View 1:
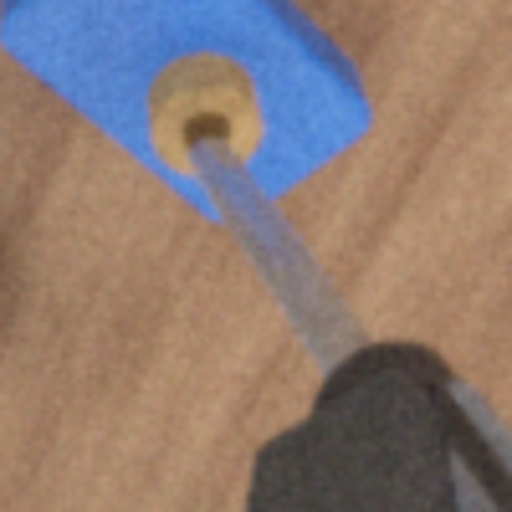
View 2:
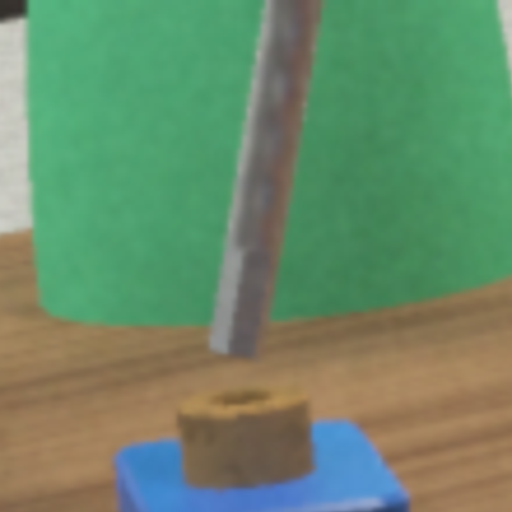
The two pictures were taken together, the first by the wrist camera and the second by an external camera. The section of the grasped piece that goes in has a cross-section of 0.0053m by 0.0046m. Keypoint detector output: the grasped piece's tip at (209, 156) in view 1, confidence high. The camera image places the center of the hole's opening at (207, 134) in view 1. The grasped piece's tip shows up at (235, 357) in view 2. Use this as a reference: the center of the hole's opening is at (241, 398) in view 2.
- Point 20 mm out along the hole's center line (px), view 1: (226, 248)
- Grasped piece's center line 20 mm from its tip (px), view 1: (262, 231)
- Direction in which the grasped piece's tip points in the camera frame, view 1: [-0.25, -0.55, 0.79]
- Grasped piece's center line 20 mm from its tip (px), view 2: (271, 142)
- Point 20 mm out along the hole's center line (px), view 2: (219, 183)
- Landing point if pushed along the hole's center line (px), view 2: (239, 398)
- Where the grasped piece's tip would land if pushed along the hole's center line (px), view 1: (206, 136)

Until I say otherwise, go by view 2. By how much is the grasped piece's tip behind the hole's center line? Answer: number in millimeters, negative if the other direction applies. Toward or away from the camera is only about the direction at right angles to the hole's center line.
0.0

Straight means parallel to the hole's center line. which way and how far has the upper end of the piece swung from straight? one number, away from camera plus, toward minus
+6°

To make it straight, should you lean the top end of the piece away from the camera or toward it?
toward

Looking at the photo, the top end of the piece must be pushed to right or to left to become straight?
left

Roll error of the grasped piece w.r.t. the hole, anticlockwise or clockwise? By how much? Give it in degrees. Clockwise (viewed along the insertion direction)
Unclear from this view: somewhere between 8° clockwise and 21° anticlockwise. I'd look again from closer, or from another side.
